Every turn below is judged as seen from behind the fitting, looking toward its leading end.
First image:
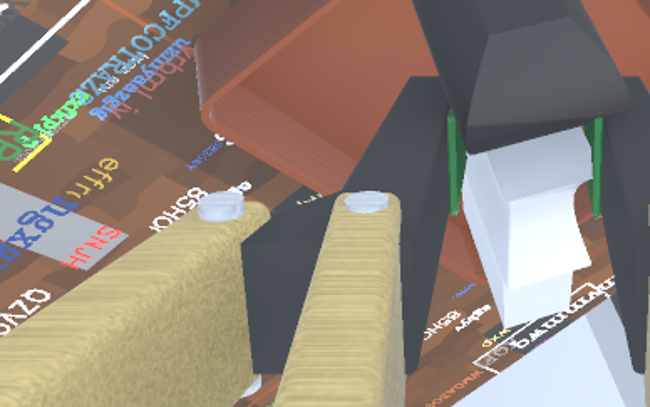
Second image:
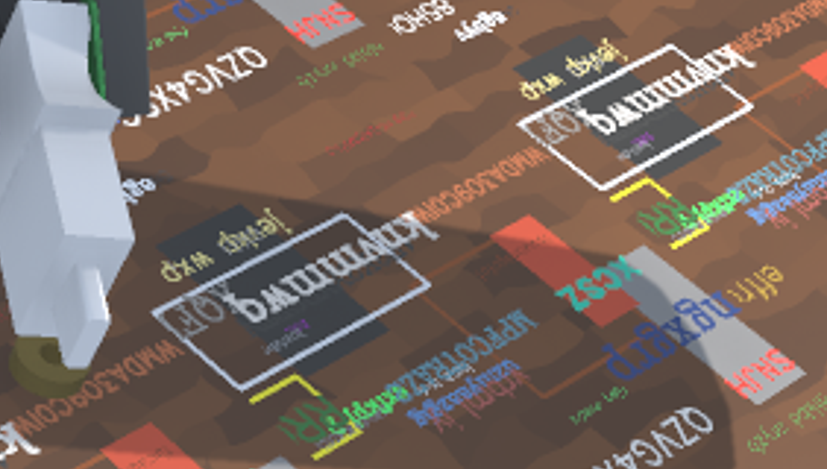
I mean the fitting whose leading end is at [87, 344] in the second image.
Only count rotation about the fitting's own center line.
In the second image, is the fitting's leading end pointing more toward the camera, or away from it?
Toward
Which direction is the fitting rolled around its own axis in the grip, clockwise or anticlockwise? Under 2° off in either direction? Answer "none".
Anticlockwise
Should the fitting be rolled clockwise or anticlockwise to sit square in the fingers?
Clockwise
